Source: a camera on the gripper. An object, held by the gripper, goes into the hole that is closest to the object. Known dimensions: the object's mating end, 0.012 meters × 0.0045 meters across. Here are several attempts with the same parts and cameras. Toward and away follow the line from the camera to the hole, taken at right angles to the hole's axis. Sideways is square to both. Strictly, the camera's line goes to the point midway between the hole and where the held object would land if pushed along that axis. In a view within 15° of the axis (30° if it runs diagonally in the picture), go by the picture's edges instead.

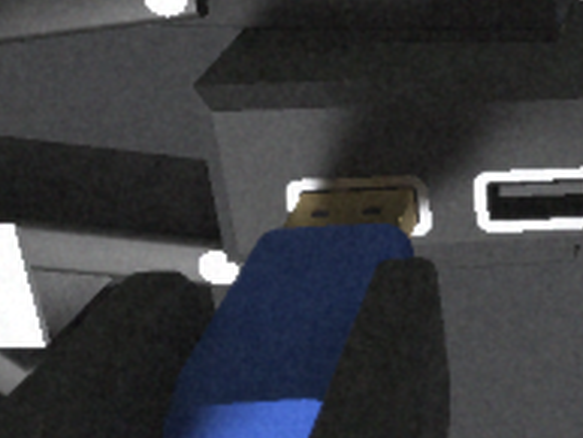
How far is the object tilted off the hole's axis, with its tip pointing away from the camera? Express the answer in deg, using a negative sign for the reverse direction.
0
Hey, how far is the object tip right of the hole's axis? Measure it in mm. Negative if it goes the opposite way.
0
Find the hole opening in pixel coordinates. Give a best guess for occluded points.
(359, 208)
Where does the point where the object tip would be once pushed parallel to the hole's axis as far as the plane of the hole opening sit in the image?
(359, 208)

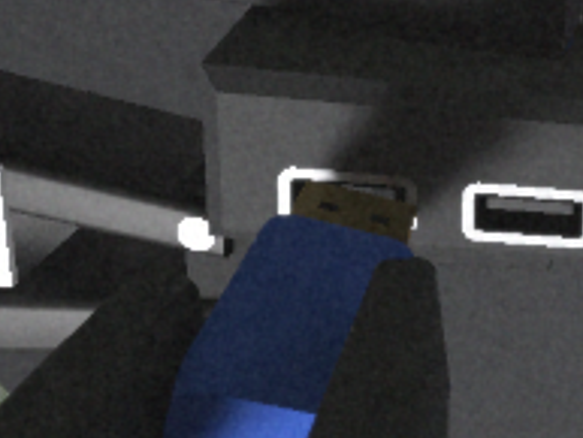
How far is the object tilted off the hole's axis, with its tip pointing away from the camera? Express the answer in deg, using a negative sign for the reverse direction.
2
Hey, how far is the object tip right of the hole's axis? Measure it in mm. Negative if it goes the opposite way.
1
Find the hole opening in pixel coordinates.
(348, 201)
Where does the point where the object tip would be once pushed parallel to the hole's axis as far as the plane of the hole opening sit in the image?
(365, 196)

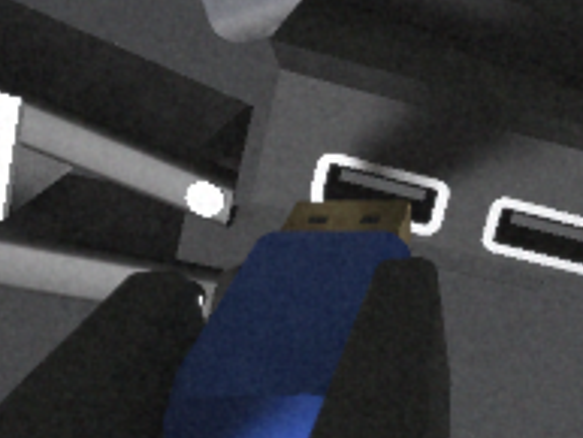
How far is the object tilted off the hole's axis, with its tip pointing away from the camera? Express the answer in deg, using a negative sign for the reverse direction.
2
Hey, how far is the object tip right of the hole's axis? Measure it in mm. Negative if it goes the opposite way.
-1
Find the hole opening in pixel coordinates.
(380, 194)
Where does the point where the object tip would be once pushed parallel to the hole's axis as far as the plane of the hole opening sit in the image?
(368, 188)

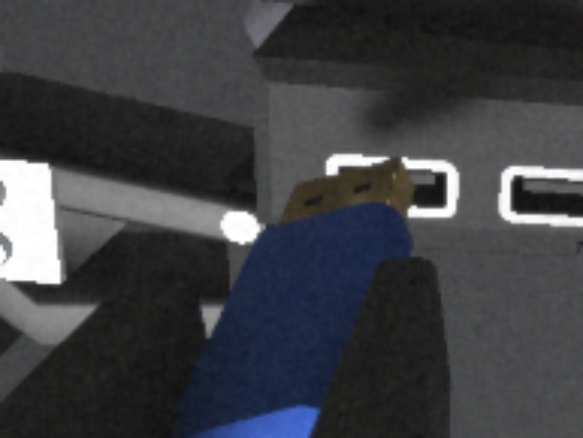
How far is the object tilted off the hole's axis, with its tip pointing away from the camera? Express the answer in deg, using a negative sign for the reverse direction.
-5
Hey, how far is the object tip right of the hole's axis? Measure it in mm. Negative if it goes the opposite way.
-4
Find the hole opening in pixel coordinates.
(392, 186)
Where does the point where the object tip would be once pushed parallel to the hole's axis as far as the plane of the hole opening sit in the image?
(372, 150)

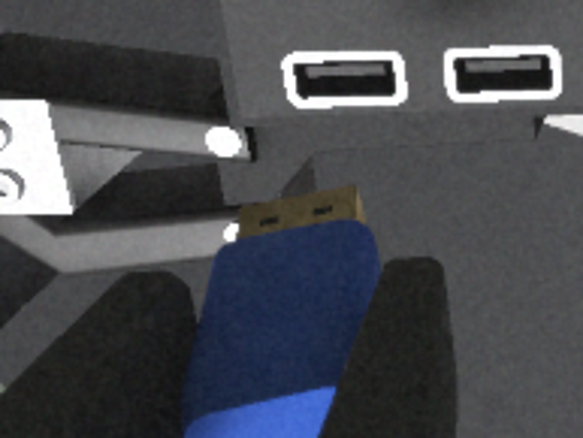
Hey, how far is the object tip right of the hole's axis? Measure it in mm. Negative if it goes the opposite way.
3
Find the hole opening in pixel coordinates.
(345, 79)
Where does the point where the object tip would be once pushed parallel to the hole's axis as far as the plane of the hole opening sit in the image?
(357, 113)

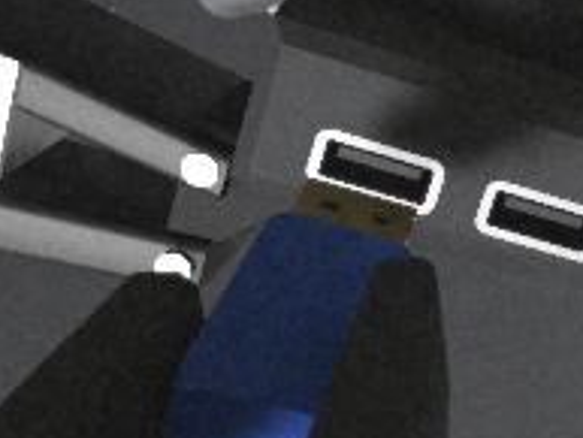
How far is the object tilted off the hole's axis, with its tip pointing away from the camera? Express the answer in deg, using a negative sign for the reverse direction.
0
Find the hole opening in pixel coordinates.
(376, 172)
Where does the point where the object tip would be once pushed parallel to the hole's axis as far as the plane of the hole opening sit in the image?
(376, 171)

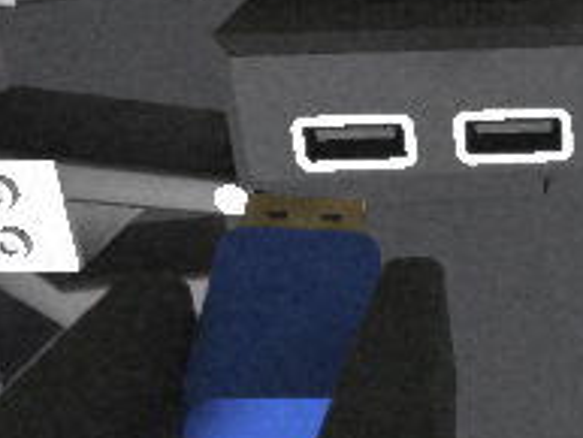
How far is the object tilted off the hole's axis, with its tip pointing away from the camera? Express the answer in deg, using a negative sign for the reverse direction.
5
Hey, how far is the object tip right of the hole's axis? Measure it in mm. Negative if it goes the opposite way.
-1
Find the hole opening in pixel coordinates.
(355, 142)
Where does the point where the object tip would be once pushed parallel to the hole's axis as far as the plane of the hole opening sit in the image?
(352, 126)

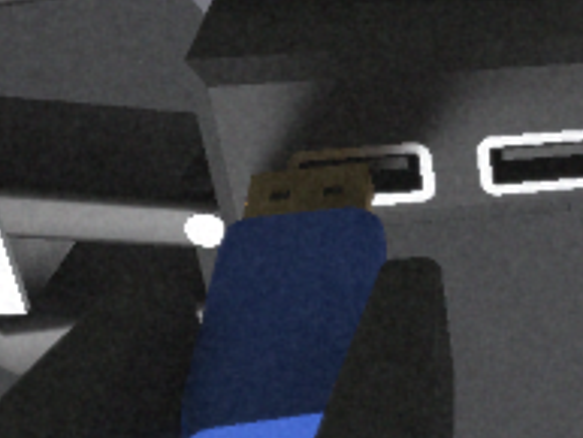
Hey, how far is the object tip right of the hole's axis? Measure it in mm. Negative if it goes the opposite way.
-5
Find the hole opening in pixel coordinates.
(362, 176)
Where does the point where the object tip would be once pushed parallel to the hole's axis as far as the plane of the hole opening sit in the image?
(314, 183)
